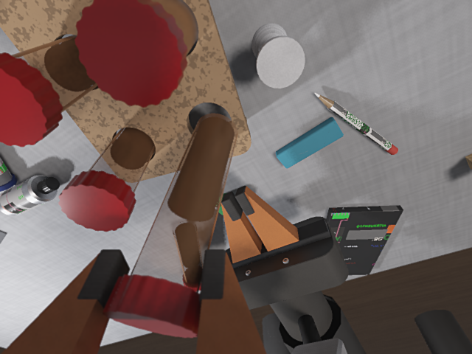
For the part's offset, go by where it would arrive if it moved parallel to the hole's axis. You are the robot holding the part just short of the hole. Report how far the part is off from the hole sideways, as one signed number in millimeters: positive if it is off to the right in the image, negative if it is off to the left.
+5.7 mm
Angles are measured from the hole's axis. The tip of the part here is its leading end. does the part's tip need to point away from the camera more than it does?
yes
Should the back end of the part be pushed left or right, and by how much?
Right, 7°
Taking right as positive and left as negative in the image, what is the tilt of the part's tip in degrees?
7°
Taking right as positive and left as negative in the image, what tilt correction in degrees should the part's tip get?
-7°
